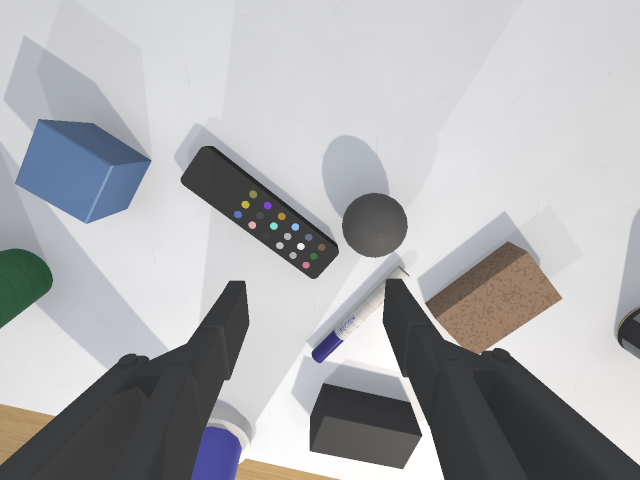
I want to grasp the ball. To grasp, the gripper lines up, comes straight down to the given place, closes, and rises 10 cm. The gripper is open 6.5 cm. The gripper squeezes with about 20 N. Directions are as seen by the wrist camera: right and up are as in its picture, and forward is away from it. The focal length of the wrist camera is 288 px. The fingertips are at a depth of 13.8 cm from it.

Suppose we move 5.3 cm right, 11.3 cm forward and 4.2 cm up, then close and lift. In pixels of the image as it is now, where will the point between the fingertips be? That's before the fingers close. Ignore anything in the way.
(378, 226)

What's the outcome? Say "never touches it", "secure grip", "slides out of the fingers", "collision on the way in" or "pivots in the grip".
secure grip

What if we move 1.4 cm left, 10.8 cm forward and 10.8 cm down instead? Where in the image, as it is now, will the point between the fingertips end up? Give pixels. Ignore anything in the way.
(301, 400)

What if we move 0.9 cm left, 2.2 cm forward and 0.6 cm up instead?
(301, 282)

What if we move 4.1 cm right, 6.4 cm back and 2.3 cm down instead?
(471, 445)

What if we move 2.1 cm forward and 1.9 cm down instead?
(316, 328)
